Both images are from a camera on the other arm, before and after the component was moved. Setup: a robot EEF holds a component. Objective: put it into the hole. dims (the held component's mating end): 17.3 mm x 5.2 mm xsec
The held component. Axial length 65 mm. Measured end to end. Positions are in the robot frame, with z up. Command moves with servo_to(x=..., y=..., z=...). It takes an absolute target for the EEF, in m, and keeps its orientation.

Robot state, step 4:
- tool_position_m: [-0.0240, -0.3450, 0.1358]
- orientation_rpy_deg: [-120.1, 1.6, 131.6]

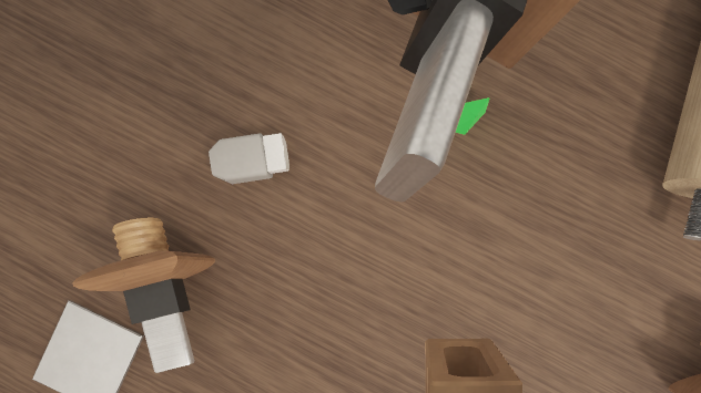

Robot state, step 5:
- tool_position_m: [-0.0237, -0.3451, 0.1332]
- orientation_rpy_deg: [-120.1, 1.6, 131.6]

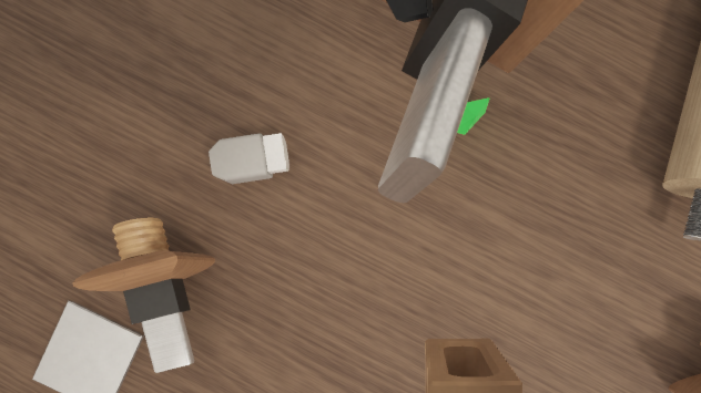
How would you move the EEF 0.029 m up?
servo_to(x=-0.0237, y=-0.3451, z=0.1622)

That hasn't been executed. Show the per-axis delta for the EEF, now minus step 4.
[0.0003, -0.0001, -0.0026]
